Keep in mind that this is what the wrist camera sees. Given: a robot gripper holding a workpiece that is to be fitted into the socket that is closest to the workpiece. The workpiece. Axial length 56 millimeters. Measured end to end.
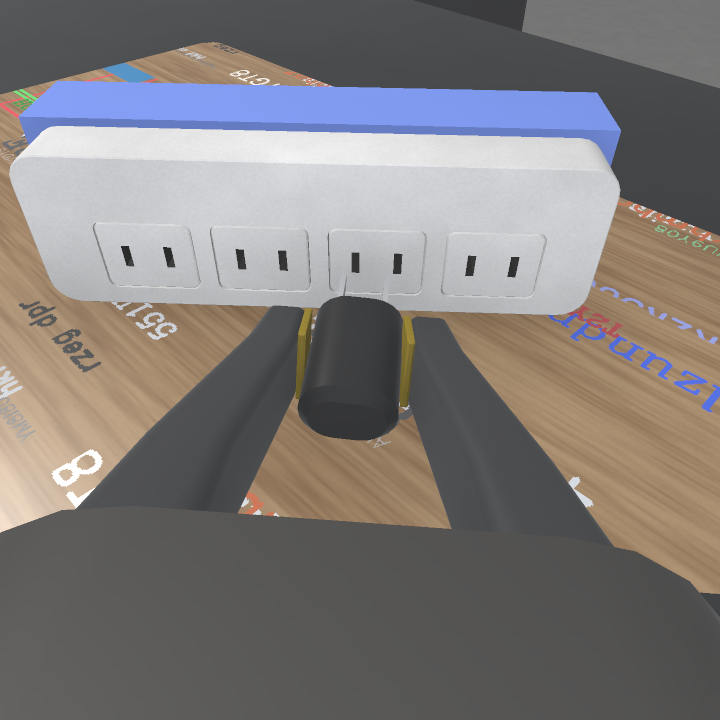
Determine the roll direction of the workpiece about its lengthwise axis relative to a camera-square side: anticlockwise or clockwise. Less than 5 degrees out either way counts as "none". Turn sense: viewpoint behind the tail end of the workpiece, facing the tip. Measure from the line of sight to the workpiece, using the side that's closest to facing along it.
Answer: none
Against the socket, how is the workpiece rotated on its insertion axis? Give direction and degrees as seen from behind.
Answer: Clockwise 4°
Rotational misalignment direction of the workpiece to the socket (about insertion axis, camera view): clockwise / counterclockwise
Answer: clockwise
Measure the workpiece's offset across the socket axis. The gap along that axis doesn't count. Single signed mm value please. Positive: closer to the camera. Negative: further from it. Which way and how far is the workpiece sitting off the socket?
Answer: -4.1
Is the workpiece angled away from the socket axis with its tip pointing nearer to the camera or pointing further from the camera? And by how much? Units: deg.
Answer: 0 degrees
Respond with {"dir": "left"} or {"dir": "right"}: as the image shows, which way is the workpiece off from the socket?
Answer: {"dir": "left"}
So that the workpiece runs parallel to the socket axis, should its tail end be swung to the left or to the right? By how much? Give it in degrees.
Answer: 3 degrees right
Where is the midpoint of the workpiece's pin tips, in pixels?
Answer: (364, 283)
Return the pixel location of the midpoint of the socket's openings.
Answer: (376, 263)
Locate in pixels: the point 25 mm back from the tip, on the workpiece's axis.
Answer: (357, 337)
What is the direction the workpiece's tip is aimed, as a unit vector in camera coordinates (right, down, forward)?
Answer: [0.08, -0.68, 0.73]
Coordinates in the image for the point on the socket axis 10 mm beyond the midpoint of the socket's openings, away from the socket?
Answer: (375, 283)
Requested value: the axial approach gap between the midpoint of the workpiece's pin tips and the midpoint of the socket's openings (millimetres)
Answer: 4.6
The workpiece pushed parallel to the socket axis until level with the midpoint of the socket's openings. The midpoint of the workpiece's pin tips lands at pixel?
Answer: (365, 274)
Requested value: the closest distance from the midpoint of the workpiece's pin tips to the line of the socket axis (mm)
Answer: 5.2
